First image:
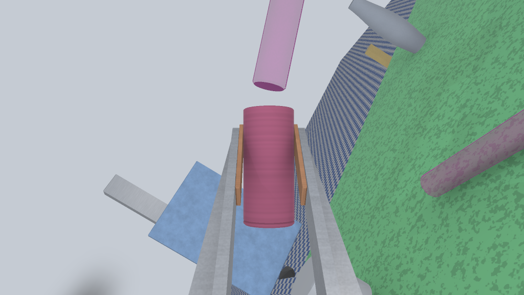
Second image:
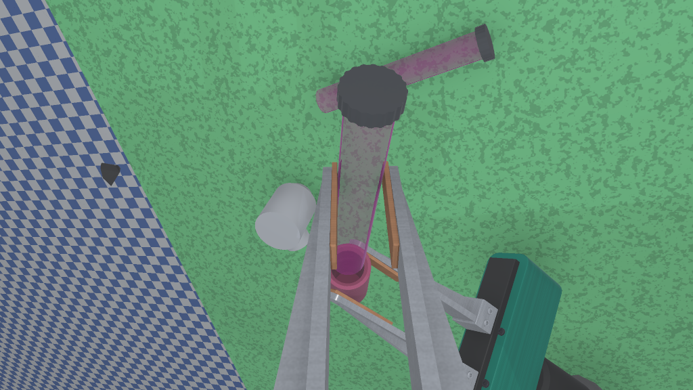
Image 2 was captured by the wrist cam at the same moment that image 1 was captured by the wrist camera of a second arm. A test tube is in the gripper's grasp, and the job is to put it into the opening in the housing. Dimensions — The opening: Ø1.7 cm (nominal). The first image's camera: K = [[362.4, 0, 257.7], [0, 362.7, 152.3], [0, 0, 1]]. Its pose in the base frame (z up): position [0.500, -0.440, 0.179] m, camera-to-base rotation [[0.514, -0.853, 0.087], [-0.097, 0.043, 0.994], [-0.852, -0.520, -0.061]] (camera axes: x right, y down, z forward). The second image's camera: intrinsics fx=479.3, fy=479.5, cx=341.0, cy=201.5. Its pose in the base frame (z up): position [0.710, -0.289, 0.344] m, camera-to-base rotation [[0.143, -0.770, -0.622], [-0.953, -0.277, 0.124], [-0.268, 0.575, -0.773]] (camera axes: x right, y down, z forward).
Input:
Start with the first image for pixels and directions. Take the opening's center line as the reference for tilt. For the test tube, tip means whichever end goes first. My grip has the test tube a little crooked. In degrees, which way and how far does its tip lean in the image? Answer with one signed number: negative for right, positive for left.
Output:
12.1°
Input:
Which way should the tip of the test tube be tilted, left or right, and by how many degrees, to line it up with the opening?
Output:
Right, 12.1 degrees
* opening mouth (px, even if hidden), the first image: (268, 109)
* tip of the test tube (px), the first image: (268, 86)
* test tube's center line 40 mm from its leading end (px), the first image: (285, 6)
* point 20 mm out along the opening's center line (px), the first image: (268, 67)
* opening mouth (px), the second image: (347, 266)
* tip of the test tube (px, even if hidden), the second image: (347, 260)
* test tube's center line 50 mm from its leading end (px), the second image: (355, 205)
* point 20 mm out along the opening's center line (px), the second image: (347, 255)
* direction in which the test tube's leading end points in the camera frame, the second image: [-0.05, 0.54, 0.84]
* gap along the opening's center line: 11 mm
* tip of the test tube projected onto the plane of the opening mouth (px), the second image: (347, 265)
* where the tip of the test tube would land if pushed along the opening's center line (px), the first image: (268, 109)
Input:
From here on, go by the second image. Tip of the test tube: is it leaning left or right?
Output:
Left.
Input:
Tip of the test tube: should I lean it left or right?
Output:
Right.
